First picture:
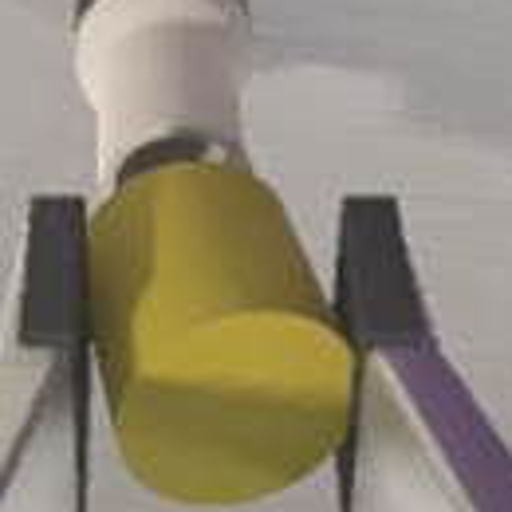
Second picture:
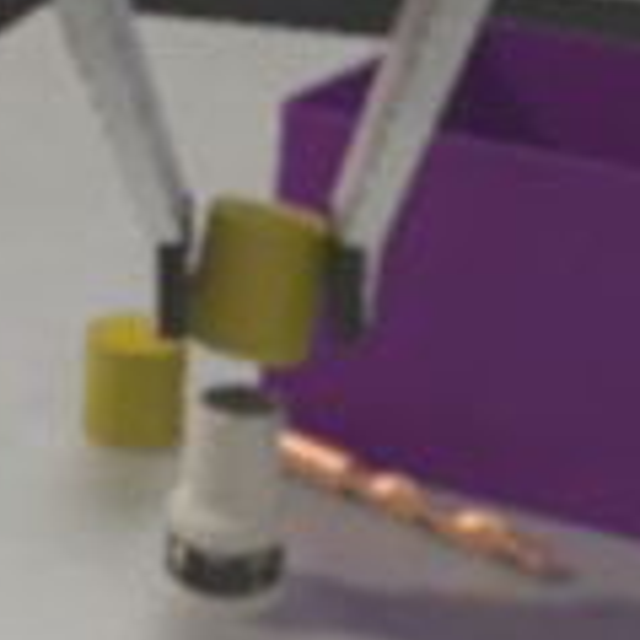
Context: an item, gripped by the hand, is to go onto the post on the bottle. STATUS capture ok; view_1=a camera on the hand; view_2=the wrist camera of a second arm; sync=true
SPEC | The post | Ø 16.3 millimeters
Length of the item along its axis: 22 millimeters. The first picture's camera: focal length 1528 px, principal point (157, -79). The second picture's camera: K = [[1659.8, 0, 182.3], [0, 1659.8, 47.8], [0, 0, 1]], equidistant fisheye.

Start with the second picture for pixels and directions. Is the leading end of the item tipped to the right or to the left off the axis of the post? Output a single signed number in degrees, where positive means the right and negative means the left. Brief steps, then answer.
Leading end at (242, 341)
20 mm back along its center line: (270, 230)
If it were straight, that would be at (251, 230)
The difference has a component of 18.4 px to the right
At about 6.01 px/mm, that's 18.4 / 6.01 = 3.1 mm
Its back end leans asin(3.1 / 20) = 9° that way, so its leading end points to the left
So: -9
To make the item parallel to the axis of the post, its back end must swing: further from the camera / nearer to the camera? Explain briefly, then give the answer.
If it were straight, the item would be seen about 67° from end-on
It's seen about 73° from end-on
Its back end leans 73 - 67 = 6° further from the camera, so its leading end points nearer to the camera
So: Nearer
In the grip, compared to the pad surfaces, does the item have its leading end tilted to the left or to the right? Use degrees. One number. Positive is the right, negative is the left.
-12
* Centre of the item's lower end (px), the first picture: (183, 250)
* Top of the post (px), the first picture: (176, 184)
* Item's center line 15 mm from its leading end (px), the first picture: (219, 353)
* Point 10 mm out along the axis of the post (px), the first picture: (182, 251)
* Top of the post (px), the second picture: (238, 400)
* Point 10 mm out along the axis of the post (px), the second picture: (242, 346)
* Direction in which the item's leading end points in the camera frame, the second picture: [-0.22, 0.97, 0.13]
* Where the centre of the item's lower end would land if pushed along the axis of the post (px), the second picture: (238, 398)
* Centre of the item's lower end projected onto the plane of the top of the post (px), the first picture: (176, 179)
